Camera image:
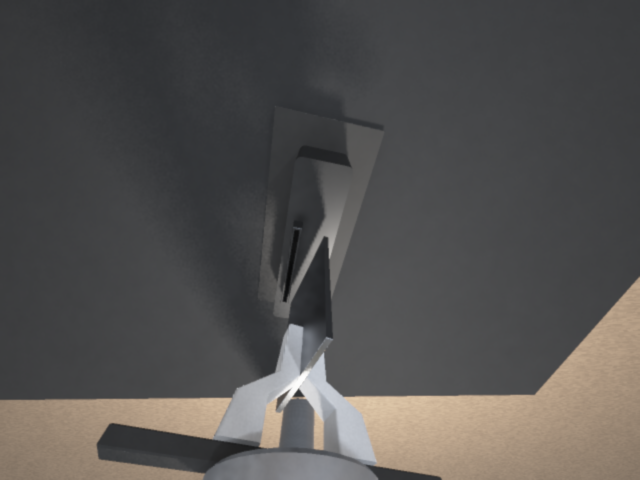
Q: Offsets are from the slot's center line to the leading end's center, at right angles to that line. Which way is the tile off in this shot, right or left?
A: It's off to the right.

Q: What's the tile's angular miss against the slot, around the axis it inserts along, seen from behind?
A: 11 degrees clockwise

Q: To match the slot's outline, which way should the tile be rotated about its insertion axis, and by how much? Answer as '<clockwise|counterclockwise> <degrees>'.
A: counterclockwise 11
